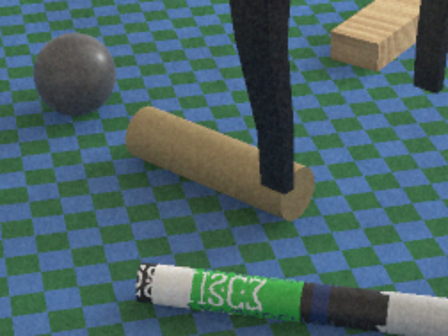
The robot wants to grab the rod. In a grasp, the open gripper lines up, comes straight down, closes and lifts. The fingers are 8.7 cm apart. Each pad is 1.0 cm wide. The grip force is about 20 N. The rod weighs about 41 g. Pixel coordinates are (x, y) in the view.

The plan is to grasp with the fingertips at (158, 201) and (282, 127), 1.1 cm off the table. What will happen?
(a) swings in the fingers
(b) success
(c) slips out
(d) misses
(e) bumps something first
b
